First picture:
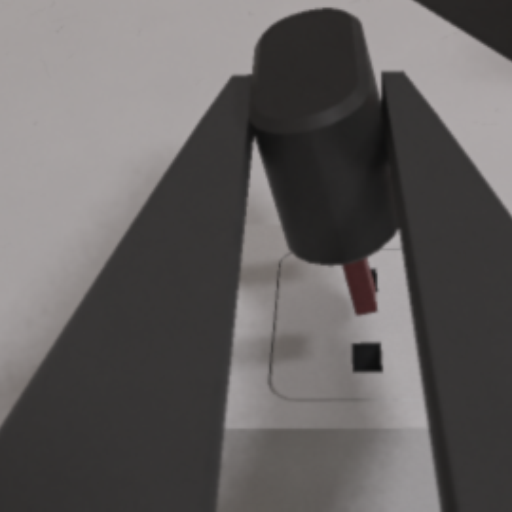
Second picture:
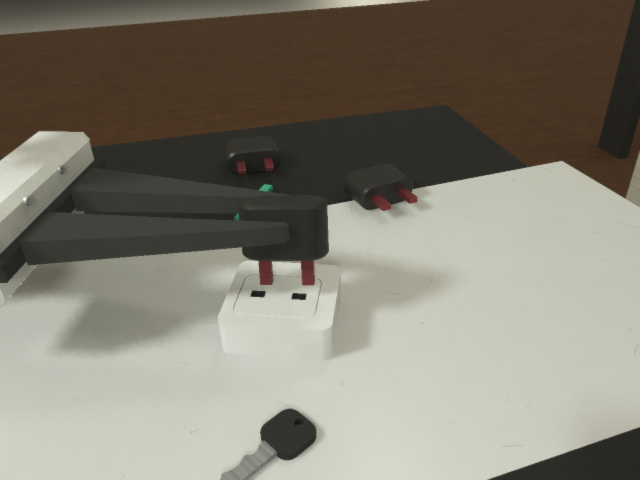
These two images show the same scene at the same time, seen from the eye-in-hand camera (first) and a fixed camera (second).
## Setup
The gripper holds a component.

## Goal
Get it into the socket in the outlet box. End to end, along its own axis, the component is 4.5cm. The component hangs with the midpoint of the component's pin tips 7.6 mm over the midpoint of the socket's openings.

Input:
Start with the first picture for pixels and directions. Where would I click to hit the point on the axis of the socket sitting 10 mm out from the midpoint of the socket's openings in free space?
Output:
[365, 271]
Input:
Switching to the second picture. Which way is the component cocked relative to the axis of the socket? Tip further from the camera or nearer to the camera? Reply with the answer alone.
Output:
nearer
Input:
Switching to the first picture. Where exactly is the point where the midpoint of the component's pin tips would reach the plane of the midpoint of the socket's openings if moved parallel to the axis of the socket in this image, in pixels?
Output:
[363, 298]
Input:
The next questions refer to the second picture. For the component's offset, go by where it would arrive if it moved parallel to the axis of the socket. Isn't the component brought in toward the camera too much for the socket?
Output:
Yes
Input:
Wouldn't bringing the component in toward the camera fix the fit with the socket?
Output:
No
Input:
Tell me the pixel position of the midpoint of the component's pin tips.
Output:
[287, 284]
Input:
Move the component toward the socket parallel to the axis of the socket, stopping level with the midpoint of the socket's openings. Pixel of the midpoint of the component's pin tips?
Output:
[288, 295]
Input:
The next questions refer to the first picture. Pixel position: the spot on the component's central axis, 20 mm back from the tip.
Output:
[339, 177]
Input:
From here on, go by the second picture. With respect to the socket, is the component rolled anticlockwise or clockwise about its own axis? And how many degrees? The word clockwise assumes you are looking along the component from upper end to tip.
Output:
2 deg anticlockwise
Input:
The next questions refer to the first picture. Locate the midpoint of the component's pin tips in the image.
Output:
[363, 264]
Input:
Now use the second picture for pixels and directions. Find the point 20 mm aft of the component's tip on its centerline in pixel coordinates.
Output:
[285, 248]
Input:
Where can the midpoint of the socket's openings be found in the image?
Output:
[278, 295]
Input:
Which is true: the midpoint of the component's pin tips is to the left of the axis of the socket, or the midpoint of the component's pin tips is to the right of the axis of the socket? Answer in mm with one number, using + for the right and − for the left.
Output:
+5
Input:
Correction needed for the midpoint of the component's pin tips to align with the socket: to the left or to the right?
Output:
left
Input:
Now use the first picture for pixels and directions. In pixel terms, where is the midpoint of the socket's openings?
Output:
[365, 316]
